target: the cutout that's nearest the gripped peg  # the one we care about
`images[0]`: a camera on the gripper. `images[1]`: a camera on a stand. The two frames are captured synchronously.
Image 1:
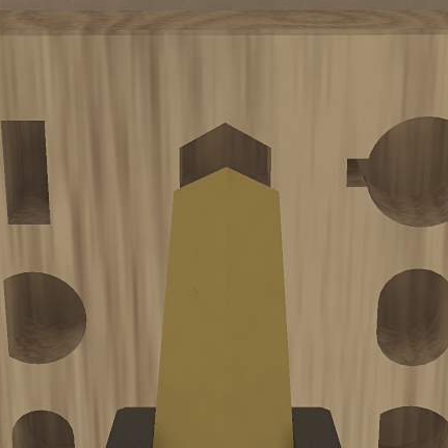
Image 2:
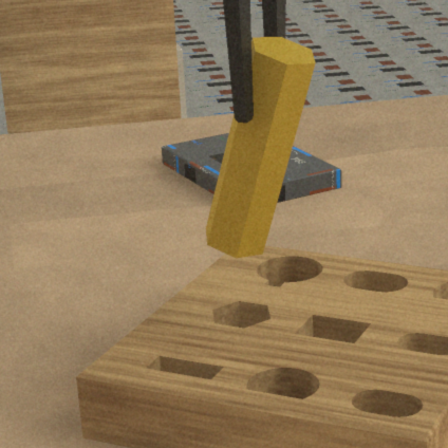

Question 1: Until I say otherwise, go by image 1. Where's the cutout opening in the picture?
x=225, y=173
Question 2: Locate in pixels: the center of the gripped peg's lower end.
x=226, y=214
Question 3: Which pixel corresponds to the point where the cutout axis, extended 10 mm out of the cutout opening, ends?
x=225, y=187
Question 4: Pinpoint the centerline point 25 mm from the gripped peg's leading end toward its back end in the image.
x=225, y=295
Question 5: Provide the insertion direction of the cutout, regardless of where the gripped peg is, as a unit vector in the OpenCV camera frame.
[0.00, -0.30, 0.95]
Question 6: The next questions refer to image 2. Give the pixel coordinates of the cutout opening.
x=241, y=314
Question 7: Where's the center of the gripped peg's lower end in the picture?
x=234, y=241
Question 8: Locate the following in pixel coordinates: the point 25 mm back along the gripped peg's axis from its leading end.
x=248, y=186
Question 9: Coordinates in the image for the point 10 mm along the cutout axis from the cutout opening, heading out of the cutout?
x=240, y=291
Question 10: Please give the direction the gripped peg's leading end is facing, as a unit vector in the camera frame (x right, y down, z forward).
[-0.26, 0.83, 0.50]
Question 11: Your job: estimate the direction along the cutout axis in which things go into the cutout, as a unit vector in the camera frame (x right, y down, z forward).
[0.02, 0.91, 0.41]
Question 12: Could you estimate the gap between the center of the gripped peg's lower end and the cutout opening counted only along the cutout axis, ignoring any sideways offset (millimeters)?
31.7
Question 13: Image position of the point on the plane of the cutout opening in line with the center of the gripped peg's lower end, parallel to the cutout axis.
x=237, y=313
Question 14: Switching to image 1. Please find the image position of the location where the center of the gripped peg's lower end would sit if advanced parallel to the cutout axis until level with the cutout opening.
x=226, y=166
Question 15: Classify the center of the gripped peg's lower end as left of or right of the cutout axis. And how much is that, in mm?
0.2 mm right
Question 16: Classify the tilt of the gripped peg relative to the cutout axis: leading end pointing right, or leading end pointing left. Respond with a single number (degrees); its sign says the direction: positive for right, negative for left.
1
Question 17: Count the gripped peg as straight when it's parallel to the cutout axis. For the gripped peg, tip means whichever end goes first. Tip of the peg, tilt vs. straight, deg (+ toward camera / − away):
18°
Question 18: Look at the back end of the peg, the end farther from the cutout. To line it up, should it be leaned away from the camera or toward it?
Toward it
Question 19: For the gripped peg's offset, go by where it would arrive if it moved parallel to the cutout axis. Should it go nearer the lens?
No
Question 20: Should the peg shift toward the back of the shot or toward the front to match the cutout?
Toward the back
